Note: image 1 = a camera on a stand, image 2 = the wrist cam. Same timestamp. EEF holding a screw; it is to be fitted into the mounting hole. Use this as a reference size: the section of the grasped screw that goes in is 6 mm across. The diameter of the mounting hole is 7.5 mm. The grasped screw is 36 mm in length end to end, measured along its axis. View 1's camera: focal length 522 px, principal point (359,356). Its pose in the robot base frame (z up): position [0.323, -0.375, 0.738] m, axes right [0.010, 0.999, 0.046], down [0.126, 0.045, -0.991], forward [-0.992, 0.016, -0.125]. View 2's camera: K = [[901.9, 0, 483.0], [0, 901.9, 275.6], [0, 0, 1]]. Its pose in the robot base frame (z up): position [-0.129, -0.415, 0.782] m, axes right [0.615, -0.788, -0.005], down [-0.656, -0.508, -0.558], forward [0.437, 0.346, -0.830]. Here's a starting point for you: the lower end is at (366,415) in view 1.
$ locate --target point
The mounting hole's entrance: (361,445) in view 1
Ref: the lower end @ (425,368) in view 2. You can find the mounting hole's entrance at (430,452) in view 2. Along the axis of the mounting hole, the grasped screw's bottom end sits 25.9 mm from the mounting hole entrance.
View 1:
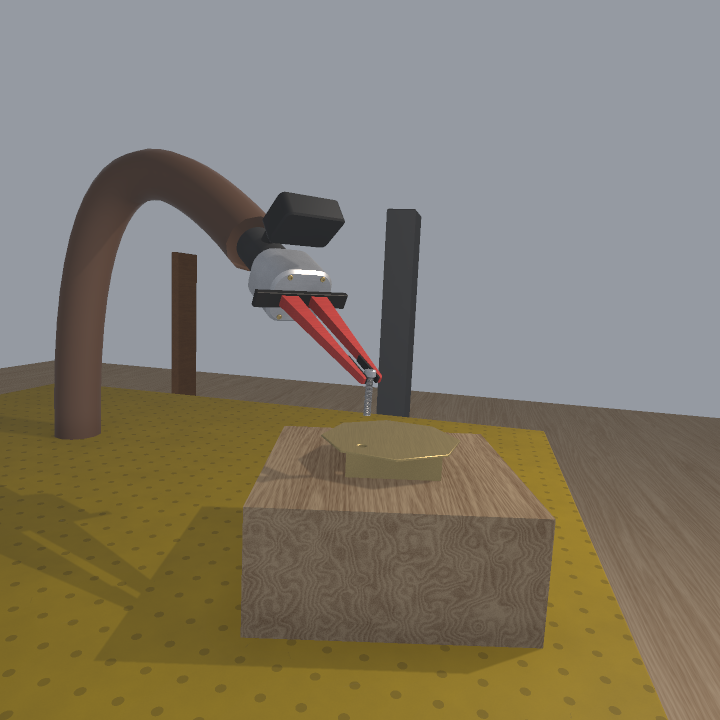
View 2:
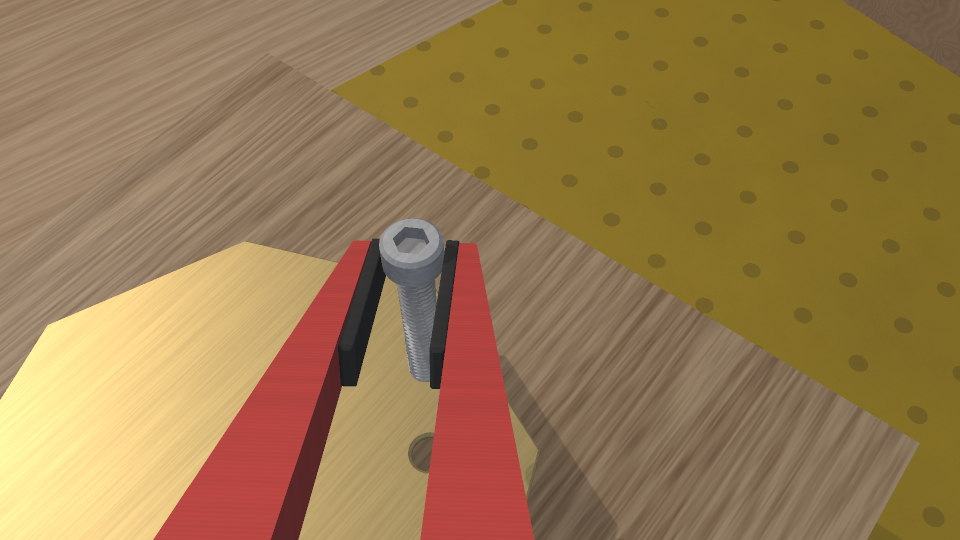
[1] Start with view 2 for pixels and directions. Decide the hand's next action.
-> Swing the screw's upper end 2.2 degrees toward the viewer, pivoting on its lower end. Shift the screw 1.2 mm to the left and 4.8 mm toward the viewer. Then guide it straight in.
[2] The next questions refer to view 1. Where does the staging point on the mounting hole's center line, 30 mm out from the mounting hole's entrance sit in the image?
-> (363,408)
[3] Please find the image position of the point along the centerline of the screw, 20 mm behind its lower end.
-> (368,390)
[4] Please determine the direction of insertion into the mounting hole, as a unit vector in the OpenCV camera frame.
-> [-0.05, 0.99, 0.13]
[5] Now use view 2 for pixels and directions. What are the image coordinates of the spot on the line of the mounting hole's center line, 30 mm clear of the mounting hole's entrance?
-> (420,382)
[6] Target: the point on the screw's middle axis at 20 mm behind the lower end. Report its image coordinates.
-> (418,304)
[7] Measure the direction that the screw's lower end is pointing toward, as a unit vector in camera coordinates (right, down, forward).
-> [0.01, 0.59, 0.81]
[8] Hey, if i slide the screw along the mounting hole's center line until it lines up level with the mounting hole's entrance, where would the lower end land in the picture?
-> (433,429)
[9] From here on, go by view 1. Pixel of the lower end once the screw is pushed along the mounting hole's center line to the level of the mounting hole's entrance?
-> (365,447)
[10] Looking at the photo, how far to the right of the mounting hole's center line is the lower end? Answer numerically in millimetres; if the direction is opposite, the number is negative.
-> 2.8
